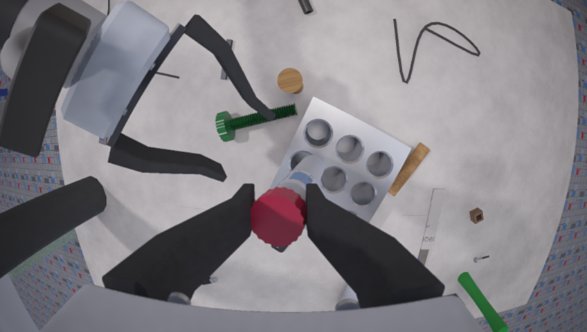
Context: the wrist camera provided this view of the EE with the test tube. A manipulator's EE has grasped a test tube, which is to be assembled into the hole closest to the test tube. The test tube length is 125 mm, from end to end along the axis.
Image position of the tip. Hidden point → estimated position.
x=312, y=166

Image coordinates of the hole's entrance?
x=302, y=165

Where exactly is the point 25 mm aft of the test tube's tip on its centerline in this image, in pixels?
x=308, y=173

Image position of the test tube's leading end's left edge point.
x=301, y=166

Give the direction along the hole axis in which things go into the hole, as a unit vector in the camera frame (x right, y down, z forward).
[0.10, -0.22, 0.97]

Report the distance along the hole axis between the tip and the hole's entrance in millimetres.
Unclear when looking along the axis: about 6 to 33 mm. A look from the side would settle it.

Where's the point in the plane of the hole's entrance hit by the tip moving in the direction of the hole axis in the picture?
x=312, y=162

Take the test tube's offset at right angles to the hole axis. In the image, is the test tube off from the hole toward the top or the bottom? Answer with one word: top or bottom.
top

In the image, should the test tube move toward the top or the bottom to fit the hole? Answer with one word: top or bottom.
bottom

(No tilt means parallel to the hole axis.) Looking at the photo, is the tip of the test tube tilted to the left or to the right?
To the right.

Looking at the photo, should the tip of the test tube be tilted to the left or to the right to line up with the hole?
To the left.
